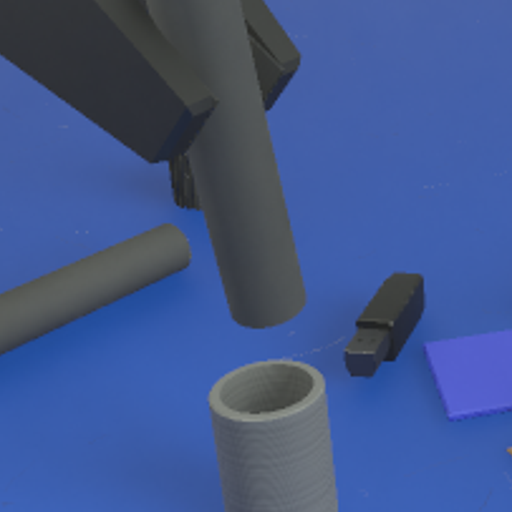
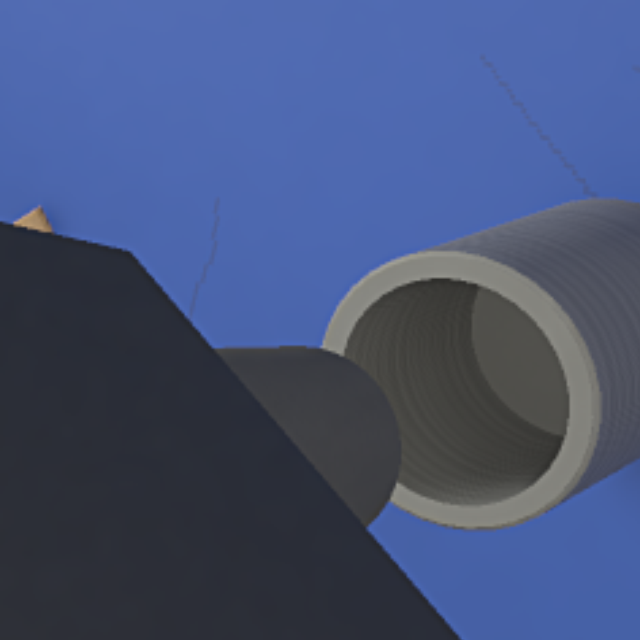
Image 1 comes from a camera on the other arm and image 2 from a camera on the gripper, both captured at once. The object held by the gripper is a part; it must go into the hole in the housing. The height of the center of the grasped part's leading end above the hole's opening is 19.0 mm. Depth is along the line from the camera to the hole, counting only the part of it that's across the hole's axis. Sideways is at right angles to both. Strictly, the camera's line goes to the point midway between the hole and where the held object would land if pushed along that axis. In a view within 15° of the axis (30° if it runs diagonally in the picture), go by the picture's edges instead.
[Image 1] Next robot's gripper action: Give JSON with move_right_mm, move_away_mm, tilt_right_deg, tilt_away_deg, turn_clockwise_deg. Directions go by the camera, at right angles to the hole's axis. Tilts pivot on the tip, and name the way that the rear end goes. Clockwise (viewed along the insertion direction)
{"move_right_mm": -2.4, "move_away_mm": 0.2, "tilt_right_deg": 5, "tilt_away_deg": 10, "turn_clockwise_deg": 0}
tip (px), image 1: (268, 304)
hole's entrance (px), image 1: (266, 388)
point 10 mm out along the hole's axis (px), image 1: (261, 345)
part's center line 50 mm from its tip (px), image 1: (213, 83)
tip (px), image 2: (302, 445)
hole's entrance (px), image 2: (449, 392)
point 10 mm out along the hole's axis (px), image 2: (390, 419)
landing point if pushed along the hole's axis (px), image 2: (422, 393)
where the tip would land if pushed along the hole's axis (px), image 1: (278, 386)

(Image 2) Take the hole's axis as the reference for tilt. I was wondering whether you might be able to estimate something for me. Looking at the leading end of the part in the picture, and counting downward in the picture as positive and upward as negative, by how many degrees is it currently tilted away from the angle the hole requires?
+7.7°

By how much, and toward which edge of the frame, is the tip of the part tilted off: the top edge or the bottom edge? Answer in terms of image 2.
7.7° toward the bottom edge

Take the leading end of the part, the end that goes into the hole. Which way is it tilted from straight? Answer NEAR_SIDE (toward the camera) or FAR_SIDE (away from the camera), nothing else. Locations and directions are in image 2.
FAR_SIDE
